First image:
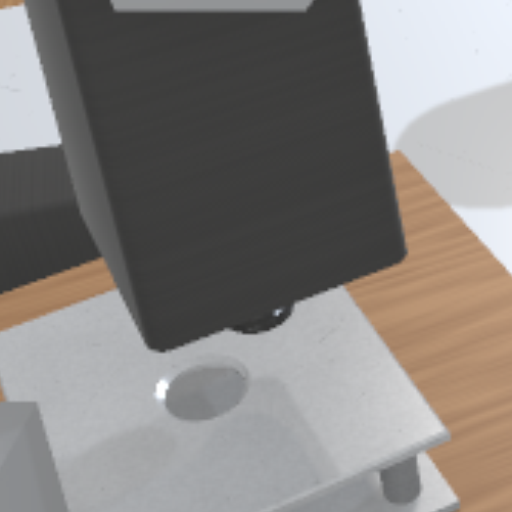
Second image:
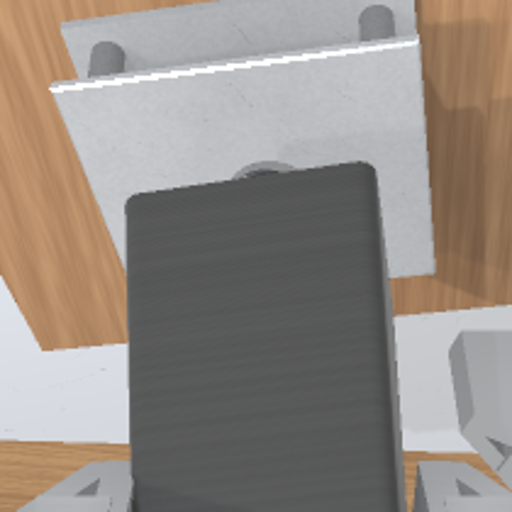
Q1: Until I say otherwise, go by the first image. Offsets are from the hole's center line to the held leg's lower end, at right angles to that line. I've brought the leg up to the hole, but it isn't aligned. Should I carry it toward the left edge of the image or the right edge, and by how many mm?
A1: The left edge, 9.2 mm
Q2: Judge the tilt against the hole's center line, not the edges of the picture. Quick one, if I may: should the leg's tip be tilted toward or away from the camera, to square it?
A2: Toward
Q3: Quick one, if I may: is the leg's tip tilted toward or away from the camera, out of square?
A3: Away
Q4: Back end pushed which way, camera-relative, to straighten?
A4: Away from the camera.
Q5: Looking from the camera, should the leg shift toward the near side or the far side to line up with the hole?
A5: Near side
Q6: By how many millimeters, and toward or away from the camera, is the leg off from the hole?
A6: 0.7 mm away from the camera.
